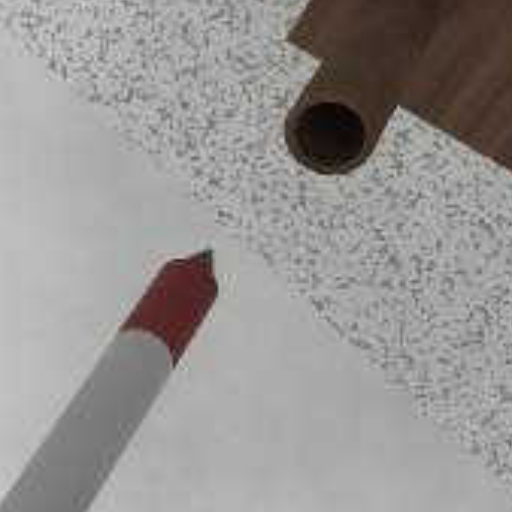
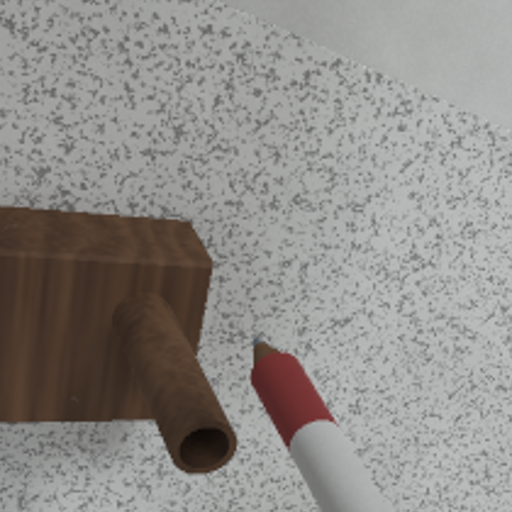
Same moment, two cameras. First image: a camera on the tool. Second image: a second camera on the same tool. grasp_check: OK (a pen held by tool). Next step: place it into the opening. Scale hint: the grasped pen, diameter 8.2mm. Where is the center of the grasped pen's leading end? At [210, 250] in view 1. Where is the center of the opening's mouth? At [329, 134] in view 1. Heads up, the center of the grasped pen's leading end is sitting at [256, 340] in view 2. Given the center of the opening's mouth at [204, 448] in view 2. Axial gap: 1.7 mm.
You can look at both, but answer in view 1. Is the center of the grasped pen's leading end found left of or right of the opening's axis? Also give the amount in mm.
5 mm left
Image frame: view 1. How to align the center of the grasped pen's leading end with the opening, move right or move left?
right
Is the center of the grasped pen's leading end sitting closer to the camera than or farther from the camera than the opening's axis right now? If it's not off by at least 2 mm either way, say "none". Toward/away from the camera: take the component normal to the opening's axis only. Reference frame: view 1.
farther
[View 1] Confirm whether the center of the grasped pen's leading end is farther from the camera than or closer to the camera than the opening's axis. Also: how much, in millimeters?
23 mm farther
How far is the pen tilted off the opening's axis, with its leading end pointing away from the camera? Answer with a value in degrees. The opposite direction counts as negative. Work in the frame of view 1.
0
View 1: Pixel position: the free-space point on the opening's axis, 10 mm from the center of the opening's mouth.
[309, 167]
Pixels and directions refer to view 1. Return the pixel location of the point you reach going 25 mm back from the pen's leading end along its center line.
[149, 343]
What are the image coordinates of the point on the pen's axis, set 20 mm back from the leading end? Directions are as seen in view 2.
[297, 410]
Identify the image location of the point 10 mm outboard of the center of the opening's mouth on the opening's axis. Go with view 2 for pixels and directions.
[221, 483]
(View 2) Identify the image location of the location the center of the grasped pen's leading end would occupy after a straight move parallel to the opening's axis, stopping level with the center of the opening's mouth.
[253, 334]
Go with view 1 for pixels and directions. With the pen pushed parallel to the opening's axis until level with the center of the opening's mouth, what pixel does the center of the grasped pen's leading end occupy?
[213, 244]
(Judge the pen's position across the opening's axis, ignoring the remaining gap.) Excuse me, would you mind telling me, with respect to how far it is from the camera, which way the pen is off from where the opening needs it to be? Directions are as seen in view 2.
Too near the camera
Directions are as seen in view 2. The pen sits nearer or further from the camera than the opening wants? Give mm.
Nearer, 17 mm.
